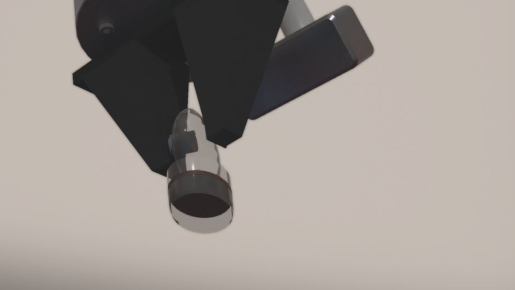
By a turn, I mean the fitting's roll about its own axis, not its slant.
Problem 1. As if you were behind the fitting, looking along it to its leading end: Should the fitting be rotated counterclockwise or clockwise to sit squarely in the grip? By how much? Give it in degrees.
clockwise, 29 degrees
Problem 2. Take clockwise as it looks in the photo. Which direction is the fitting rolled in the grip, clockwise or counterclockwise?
clockwise
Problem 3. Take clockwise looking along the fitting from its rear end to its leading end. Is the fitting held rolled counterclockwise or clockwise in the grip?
counterclockwise
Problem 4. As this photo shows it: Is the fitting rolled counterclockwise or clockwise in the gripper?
clockwise
